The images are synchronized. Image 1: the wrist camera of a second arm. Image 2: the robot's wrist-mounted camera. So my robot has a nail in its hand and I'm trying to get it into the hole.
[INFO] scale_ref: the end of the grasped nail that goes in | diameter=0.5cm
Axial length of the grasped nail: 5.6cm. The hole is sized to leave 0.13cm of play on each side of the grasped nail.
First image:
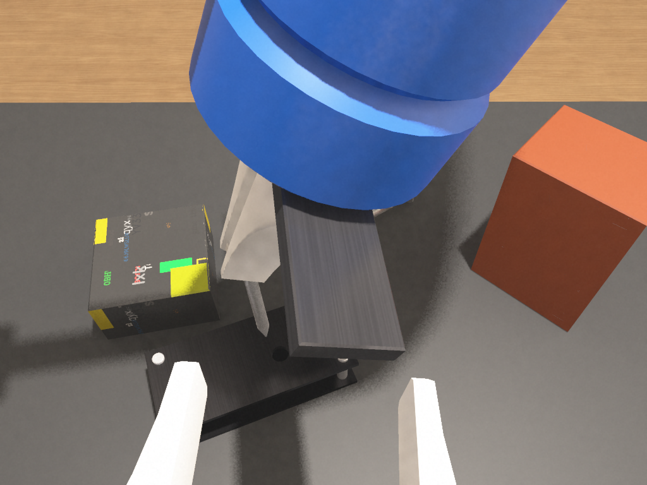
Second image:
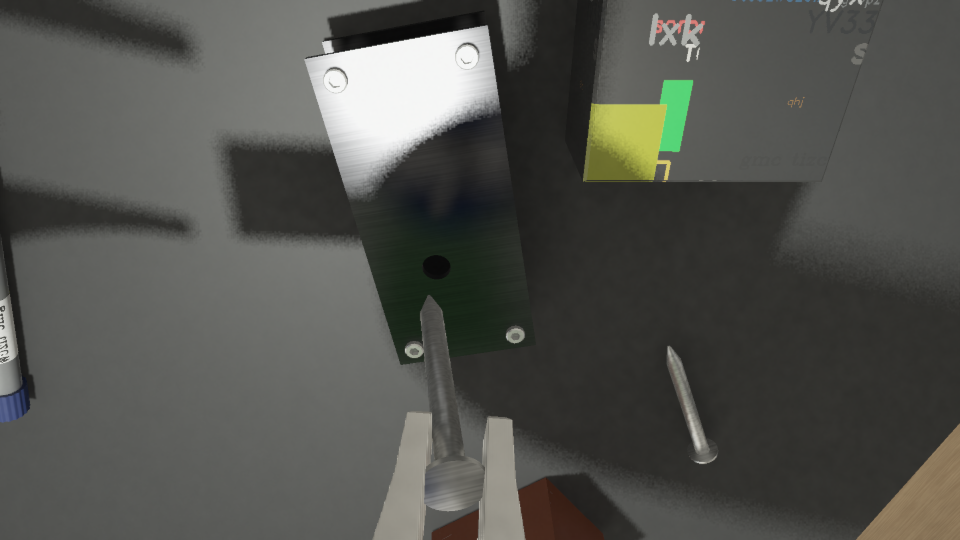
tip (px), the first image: (266, 336)
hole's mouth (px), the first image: (280, 353)
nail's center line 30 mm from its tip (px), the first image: (253, 291)
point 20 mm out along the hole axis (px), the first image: (276, 332)
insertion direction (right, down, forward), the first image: [0.01, 0.61, 0.79]
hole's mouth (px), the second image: (436, 267)
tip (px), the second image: (429, 296)
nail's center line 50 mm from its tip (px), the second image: (449, 458)
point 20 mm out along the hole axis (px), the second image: (433, 311)
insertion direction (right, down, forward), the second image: [-0.03, -0.52, 0.85]
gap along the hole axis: 20 mm
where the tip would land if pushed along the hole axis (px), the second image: (432, 252)
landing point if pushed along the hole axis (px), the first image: (270, 357)

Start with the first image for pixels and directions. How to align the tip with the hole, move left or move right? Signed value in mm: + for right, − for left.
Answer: 5

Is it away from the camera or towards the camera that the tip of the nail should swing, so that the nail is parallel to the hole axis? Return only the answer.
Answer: away

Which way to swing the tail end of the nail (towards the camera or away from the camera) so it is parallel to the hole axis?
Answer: towards

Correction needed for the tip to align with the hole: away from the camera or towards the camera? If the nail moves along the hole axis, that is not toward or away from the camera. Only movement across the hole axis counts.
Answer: away

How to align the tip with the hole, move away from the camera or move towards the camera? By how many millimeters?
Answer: away, 1 mm

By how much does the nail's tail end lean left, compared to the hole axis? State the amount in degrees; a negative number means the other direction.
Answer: 2.4

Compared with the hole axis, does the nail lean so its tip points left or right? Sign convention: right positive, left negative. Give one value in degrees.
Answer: 2.4

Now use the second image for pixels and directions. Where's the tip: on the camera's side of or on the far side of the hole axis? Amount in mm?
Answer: camera's side, 4 mm

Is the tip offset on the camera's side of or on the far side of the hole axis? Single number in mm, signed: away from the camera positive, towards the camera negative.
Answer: -4
